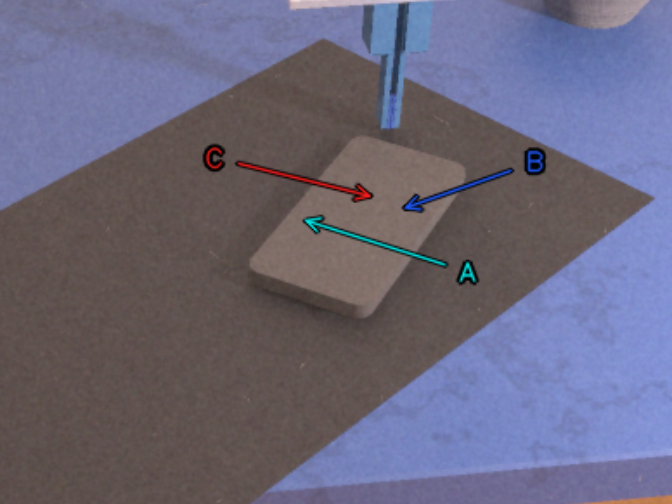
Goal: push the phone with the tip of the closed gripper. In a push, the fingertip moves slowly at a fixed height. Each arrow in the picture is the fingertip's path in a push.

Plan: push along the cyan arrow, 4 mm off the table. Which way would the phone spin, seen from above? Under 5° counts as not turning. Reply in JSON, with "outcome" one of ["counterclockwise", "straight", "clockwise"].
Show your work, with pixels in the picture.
The push goes from (445, 264) to (306, 220).
In the picture, it goes mostly left.
The center of mass is at (361, 221).
The push's line passes below the center of mass.
Pushing left, below the center of mass, turns it clockwise.
Answer: {"outcome": "clockwise"}
